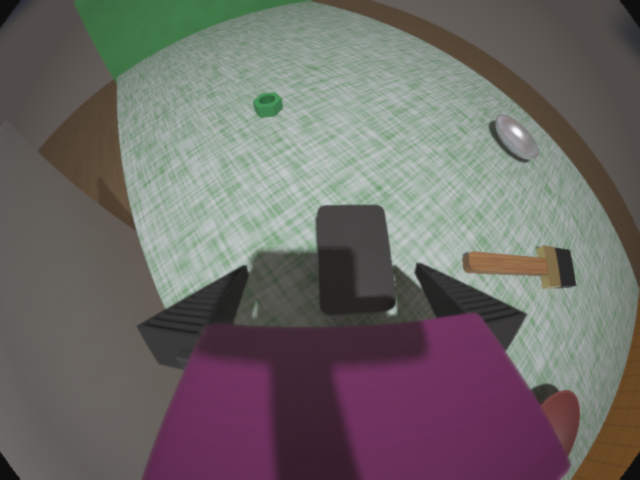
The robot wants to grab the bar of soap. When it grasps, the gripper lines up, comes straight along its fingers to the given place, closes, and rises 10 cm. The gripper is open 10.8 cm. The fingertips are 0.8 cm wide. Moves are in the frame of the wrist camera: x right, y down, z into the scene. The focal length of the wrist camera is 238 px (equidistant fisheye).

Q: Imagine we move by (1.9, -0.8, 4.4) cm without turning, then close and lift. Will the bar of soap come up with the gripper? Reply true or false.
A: true

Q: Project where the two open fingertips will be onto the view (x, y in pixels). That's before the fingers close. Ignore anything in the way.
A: (286, 254) and (415, 252)

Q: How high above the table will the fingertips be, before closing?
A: 0.8 cm

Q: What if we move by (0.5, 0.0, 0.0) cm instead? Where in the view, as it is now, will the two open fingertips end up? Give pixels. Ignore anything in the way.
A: (256, 270) and (422, 267)

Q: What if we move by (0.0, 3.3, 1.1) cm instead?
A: (254, 314) and (406, 311)

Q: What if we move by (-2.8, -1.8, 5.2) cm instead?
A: (234, 241) and (360, 239)

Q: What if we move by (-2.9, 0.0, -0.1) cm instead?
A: (207, 269) and (373, 269)

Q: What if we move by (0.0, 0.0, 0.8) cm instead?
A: (251, 269) and (410, 266)

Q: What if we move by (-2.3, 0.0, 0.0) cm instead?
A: (215, 269) and (381, 268)

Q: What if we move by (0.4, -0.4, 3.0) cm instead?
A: (264, 260) and (404, 258)
